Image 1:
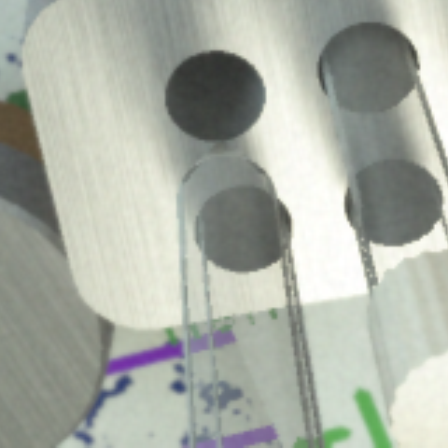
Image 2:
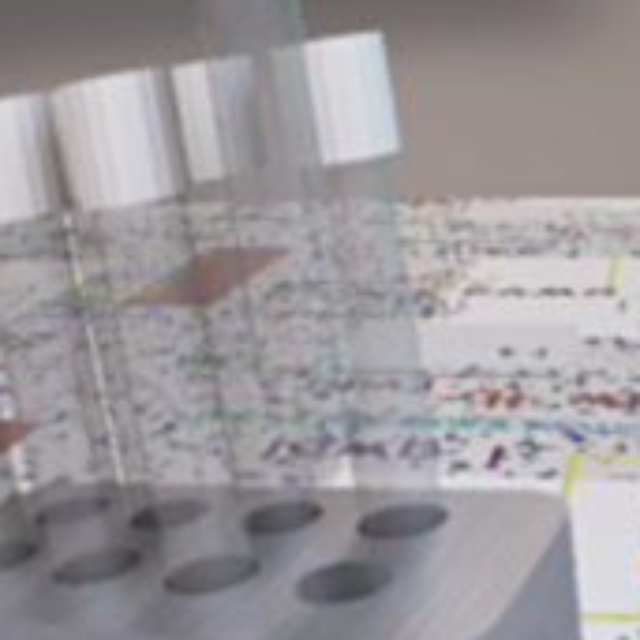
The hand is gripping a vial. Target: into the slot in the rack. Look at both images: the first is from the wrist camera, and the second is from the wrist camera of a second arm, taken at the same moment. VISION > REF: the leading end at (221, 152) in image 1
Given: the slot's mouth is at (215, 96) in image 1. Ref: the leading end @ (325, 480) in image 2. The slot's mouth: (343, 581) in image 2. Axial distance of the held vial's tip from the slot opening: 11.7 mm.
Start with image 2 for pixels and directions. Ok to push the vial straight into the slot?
Yes. It's lined up and straight, so slide it straight in.
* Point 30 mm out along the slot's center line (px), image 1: (233, 258)
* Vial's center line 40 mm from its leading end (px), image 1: (248, 416)
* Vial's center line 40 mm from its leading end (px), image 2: (261, 92)
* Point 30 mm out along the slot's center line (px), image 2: (295, 308)
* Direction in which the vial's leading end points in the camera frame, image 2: [0.16, 0.96, 0.22]
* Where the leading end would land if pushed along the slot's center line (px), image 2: (342, 581)
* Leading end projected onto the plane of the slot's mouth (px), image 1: (215, 95)
